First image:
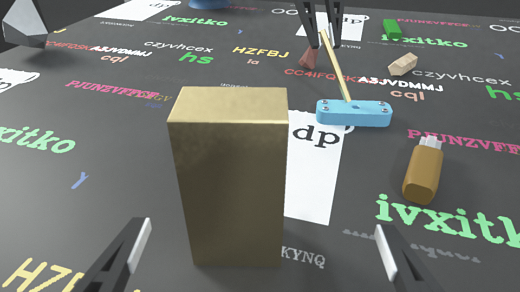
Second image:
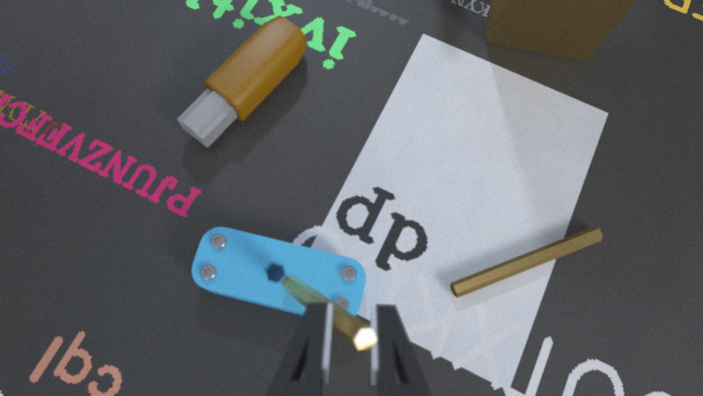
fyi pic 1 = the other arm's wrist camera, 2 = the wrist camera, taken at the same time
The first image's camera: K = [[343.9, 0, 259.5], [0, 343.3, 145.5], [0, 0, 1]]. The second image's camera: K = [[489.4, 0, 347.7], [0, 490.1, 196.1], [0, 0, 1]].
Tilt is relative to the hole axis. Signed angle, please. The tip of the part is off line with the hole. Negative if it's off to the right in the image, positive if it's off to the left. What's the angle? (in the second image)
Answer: 21°
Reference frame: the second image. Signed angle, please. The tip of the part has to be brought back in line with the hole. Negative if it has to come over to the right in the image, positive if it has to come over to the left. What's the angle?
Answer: -21°
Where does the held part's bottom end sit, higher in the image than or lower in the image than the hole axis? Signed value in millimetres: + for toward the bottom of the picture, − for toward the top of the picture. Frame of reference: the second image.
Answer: 3.4
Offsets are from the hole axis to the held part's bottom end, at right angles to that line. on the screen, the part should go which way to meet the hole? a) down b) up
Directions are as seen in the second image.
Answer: b
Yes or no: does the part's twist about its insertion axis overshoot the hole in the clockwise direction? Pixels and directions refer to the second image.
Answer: No
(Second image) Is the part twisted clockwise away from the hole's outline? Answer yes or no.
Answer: No
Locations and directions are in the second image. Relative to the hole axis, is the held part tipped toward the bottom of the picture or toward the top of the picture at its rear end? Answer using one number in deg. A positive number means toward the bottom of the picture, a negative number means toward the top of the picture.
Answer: 19
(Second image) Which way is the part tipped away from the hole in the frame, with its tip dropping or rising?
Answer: rising
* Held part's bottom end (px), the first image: (348, 101)
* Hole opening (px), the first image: (355, 106)
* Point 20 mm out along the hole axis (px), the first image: (360, 80)
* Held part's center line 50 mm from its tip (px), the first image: (323, 34)
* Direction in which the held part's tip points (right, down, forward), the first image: [0.42, 0.86, 0.30]
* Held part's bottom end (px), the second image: (288, 282)
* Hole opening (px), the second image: (274, 272)
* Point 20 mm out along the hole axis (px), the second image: (266, 260)
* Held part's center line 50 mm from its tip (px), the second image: (359, 334)
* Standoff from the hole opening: 2.9 mm
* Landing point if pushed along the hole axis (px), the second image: (289, 283)
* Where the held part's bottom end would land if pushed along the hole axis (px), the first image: (347, 105)
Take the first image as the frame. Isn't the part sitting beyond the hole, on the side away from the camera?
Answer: Yes
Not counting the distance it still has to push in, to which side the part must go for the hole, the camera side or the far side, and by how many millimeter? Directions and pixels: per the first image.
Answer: To the camera side, 1.0 mm.
